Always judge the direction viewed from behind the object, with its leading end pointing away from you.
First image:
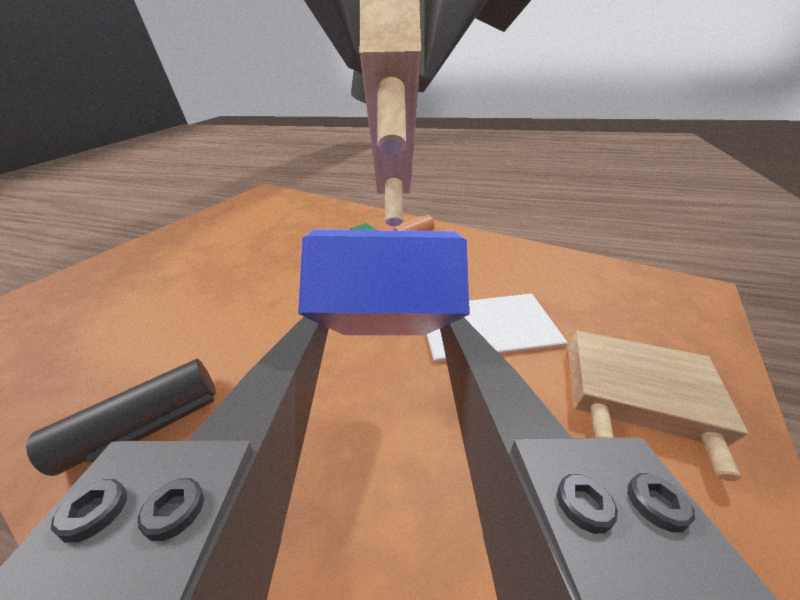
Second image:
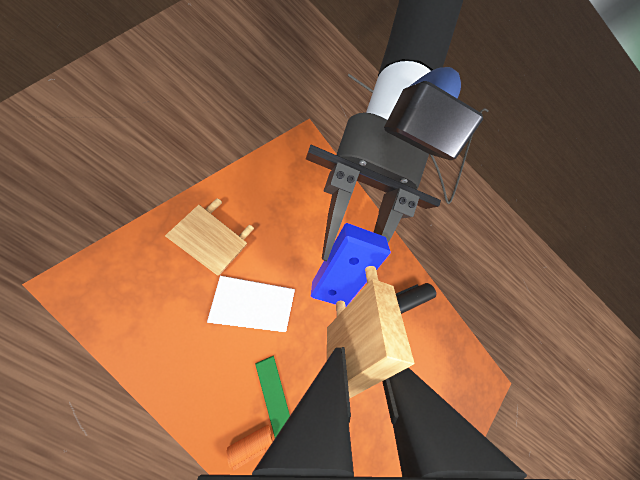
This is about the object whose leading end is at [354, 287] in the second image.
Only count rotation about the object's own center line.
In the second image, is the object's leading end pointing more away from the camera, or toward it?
away

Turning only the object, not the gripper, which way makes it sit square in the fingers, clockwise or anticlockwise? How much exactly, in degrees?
24° anticlockwise
